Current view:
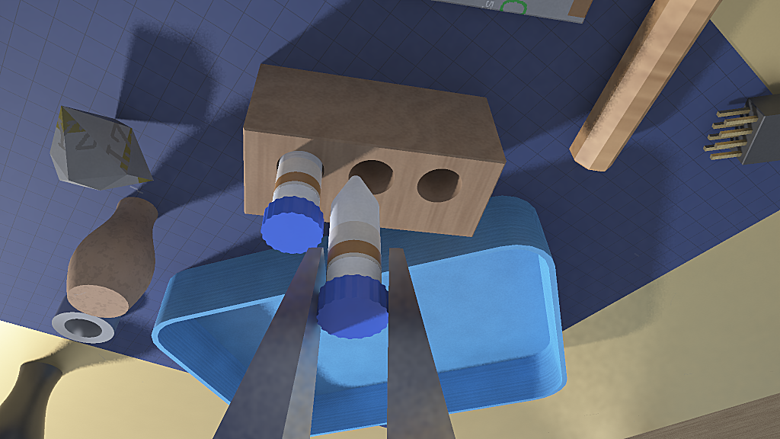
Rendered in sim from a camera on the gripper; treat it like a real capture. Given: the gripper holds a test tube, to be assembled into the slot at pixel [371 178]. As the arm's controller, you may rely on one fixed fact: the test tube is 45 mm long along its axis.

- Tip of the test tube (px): x=355, y=179
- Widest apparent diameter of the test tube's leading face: 11 px
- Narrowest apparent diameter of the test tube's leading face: 9 px
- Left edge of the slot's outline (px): x=348, y=178
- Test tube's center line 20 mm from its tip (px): x=354, y=232
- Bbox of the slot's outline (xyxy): [348, 159, 394, 194]
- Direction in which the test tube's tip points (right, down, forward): [-0.04, -0.71, 0.71]
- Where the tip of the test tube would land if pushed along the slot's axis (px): x=355, y=160
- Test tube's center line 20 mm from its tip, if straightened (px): x=355, y=233
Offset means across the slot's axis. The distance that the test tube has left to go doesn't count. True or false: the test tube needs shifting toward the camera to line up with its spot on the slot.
False
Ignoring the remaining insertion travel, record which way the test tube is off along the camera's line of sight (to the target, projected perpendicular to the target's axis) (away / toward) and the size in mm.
Toward, 7 mm
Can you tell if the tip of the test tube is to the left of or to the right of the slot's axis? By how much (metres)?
0.005 m left
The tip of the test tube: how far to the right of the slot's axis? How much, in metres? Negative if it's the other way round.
-0.005
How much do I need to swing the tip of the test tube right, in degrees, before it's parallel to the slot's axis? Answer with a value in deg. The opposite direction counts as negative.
0
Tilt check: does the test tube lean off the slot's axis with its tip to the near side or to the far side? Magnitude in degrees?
1° to the far side
